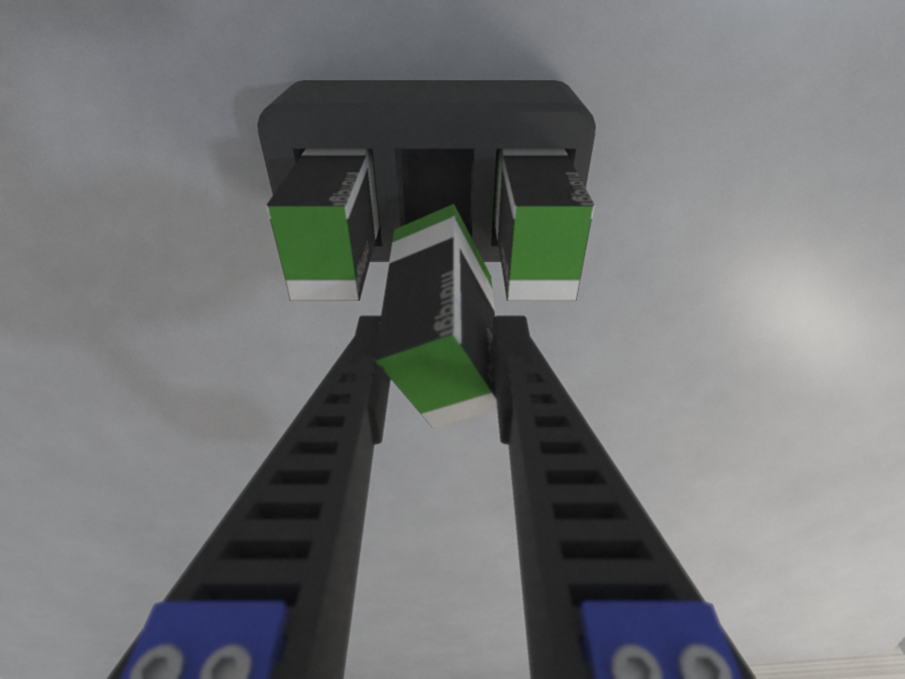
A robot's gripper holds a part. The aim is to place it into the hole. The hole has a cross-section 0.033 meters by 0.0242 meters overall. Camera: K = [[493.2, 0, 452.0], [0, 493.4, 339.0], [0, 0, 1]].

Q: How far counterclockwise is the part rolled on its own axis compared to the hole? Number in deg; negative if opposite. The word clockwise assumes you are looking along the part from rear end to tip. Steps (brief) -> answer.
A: Across its tip, its midline runs from [417, 264] to [473, 241]
Matched to the hole, that would run from [413, 253] to [476, 253]
So it's rolled about 25° counterclockwise
Final answer: +25
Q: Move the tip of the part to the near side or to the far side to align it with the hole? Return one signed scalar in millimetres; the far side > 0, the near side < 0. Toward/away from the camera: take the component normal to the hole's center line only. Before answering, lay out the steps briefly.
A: Tip at [444, 253], hole at [435, 200]
Gap along the axis ≈ 14.0 mm
Pushed straight in, it lands at [445, 232]
Its miss has a component of 31.5 px to the far side
Scale that way ≈ 2.83 px/mm
Offset = 31.5 / 2.83 = 11.1 mm
Final answer: -11.1
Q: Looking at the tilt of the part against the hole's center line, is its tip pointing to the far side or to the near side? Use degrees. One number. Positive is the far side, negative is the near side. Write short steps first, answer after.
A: If it were straight, the part would be seen about 29° from end-on
It's seen about 34° from end-on
Its rear end leans 34 - 29 = 5° to the far side, so its tip points to the near side
Final answer: -5
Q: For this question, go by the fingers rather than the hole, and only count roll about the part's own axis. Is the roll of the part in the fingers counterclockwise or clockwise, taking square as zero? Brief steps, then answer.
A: Across its tip, its midline runs from [417, 264] to [473, 241]
Square in the fingers, that would run from [413, 253] to [476, 253]
So it's rolled about 25° counterclockwise
Final answer: counterclockwise
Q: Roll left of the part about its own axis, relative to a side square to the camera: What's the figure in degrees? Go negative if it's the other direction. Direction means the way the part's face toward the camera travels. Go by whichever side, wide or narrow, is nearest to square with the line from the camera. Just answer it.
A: +27
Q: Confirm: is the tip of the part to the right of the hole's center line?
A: yes
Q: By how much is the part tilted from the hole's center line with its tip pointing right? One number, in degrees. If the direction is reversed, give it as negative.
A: 0
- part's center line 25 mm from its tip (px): [443, 304]
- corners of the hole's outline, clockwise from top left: [394, 148], [474, 148], [471, 246], [401, 246]
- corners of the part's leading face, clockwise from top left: [394, 229], [453, 203], [491, 275], [437, 295]
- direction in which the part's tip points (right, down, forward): [0.00, -0.70, 0.72]
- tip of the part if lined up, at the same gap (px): [434, 219]
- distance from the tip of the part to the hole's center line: 11.7 mm
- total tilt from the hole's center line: 5°
